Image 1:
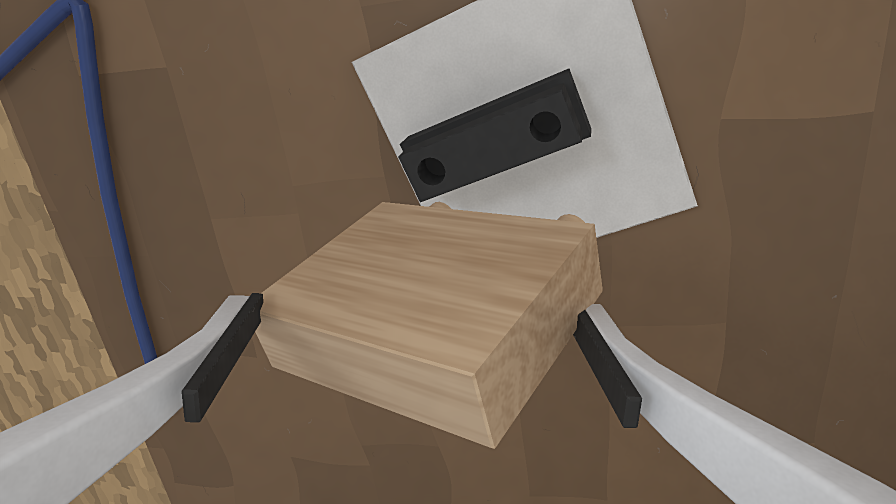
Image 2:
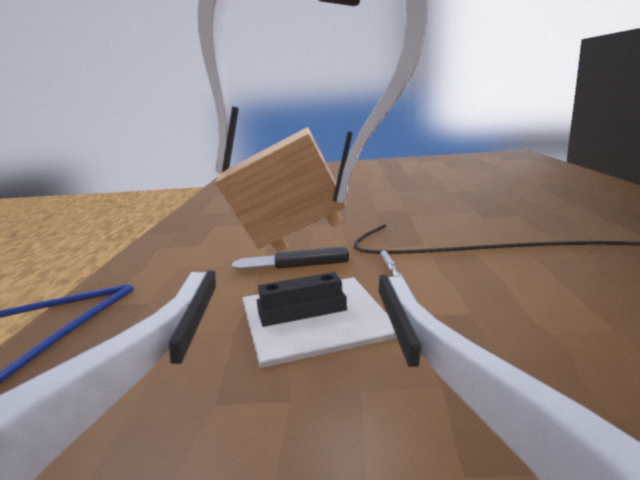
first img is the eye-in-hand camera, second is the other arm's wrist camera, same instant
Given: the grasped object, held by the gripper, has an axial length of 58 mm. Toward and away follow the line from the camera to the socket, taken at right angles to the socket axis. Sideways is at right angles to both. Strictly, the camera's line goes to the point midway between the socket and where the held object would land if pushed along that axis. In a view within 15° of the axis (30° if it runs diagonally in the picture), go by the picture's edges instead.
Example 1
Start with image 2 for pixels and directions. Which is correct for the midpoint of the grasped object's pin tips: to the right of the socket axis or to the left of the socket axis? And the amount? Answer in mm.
Right, 8 mm
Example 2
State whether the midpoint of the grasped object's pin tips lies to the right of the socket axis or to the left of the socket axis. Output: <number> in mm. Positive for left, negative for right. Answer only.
-8
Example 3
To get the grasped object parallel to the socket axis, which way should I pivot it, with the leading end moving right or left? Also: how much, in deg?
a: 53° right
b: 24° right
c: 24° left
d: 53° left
c
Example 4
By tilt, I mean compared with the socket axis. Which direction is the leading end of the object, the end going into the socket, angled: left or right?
right
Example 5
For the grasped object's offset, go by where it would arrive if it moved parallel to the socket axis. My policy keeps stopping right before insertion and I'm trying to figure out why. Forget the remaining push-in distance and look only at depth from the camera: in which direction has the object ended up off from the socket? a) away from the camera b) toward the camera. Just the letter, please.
b
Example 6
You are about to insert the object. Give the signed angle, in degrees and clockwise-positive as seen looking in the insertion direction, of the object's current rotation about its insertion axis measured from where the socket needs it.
+15°
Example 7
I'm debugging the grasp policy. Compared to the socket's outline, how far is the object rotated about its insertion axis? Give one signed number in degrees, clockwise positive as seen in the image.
15°
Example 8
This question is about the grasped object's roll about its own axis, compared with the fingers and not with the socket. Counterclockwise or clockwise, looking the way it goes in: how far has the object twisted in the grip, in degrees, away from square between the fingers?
counterclockwise, 19 degrees
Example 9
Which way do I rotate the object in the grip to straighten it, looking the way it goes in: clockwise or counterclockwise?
clockwise
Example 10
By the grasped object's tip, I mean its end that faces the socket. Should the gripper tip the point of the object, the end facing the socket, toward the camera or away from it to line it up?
Toward the camera
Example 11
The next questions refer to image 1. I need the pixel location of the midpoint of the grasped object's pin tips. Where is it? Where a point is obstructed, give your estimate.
(504, 221)
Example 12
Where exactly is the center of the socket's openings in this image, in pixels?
(486, 150)
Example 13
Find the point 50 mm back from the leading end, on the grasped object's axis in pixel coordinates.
(380, 344)
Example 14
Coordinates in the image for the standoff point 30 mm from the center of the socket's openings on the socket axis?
(467, 181)
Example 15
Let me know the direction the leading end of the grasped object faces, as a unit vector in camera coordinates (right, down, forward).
[0.55, -0.52, 0.65]
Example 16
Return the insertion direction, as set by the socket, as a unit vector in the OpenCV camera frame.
[0.21, -0.42, 0.88]
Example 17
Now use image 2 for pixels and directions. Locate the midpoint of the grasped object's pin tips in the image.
(309, 236)
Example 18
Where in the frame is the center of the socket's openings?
(299, 282)
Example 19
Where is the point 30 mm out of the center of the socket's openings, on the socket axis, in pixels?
(296, 240)
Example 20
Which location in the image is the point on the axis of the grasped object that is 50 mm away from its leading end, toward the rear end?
(268, 166)
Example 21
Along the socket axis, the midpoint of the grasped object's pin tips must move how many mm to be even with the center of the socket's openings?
35 mm
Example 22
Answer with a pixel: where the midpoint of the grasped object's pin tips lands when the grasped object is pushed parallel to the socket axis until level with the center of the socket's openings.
(313, 287)
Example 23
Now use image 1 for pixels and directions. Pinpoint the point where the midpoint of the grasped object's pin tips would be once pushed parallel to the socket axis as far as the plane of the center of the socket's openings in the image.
(519, 177)
